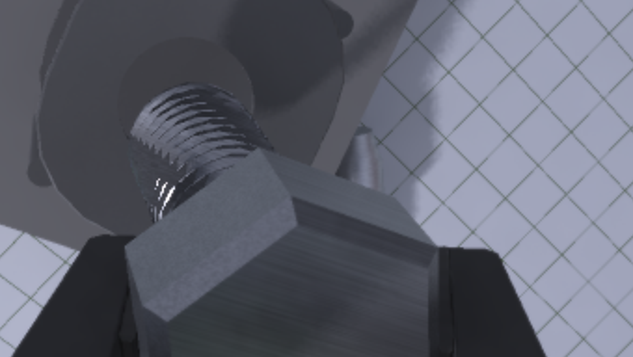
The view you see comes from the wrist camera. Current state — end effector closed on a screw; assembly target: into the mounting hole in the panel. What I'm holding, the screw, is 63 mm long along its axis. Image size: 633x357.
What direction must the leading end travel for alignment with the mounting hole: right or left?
Right

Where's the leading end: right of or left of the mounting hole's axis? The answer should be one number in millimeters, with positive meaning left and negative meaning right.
1

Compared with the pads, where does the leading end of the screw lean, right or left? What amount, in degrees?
18.6° left

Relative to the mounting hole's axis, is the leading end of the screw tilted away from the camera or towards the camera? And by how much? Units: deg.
6.8° towards

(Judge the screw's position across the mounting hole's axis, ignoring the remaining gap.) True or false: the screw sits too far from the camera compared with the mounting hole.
True

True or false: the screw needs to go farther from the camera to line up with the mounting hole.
False

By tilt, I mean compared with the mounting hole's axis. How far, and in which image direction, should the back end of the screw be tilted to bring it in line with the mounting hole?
2.2° to the left

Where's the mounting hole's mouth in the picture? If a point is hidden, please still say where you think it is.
(186, 104)

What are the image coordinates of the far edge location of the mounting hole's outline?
(211, 163)

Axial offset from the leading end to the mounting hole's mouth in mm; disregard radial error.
8 mm

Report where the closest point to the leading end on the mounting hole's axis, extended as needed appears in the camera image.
(192, 116)

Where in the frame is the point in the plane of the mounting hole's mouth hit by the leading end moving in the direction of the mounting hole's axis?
(186, 128)

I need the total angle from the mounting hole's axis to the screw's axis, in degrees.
7.2
